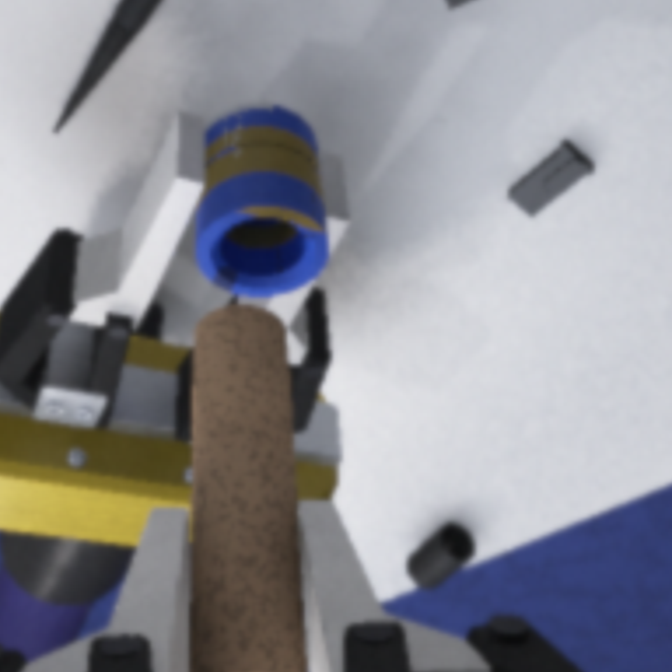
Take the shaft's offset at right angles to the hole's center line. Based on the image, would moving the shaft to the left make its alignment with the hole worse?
Yes

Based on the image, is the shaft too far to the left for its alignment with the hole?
Yes

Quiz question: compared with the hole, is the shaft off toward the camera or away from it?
Toward it

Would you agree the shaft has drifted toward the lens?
Yes
